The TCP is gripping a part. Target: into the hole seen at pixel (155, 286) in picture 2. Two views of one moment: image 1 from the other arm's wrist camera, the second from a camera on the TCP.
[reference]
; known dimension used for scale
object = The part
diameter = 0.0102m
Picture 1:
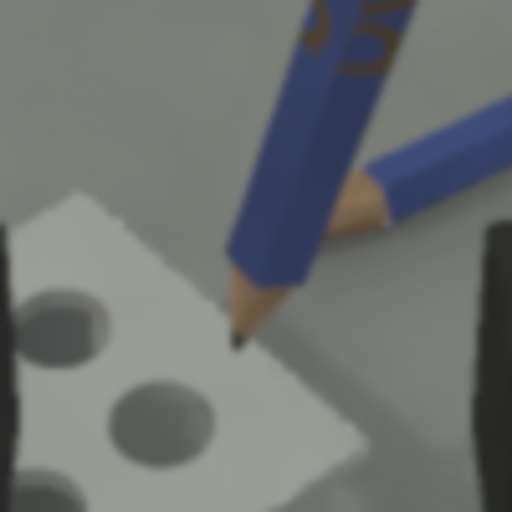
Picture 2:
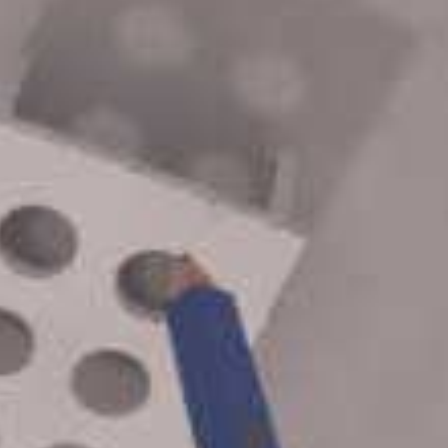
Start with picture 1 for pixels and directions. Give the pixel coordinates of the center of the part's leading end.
[236, 348]
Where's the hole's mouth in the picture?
[161, 424]
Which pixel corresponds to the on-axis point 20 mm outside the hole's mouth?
[158, 307]
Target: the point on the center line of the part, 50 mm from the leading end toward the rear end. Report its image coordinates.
[347, 48]
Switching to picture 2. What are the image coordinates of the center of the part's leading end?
[184, 255]
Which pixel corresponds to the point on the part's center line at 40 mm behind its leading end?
[224, 404]
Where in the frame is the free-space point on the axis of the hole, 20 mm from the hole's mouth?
[138, 357]
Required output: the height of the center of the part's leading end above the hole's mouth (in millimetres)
6.5 mm
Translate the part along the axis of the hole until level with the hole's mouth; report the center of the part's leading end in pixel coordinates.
[189, 234]
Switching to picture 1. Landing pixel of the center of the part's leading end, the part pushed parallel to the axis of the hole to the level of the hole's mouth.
[235, 384]
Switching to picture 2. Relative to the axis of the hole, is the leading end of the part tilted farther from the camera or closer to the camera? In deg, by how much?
Farther, 3°
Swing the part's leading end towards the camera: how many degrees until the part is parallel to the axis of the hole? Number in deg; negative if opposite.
3
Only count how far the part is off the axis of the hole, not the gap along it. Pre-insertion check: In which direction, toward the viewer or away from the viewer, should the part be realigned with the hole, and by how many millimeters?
Away from the viewer, 9.4 mm
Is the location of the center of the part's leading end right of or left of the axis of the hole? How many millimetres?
Right, 3.0 mm
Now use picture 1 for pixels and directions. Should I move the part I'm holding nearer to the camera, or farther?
I should move it nearer.
